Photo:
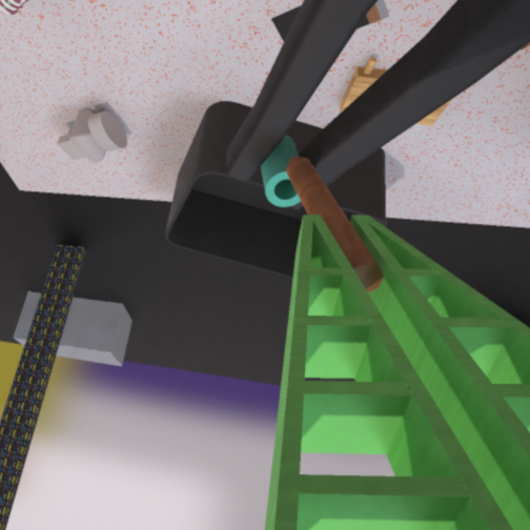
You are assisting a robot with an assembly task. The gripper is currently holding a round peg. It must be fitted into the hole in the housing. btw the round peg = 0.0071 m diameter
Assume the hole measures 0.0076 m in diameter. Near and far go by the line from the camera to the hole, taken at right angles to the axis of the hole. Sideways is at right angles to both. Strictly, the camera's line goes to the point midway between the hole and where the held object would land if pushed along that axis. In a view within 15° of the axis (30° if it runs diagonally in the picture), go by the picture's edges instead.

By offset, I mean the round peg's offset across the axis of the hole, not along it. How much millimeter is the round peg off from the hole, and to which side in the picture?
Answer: 4.5 mm to the right

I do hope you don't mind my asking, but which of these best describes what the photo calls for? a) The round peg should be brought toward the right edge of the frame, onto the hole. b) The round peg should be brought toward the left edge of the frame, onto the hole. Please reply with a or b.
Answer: b

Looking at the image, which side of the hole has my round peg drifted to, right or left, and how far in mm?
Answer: Right, 4.5 mm

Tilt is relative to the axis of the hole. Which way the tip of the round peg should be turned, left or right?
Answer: It should be turned to the right.

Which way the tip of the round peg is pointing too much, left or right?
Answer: It points too much to the left.

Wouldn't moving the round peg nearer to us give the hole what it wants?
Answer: No

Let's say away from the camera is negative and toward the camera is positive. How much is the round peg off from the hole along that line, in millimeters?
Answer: +11.5 mm

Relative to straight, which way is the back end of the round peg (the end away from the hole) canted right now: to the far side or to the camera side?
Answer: Camera side

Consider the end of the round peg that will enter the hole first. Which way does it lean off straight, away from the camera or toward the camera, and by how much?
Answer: Away from the camera, 3°

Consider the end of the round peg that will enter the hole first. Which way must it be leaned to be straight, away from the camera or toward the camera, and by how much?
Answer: Toward the camera, 3°
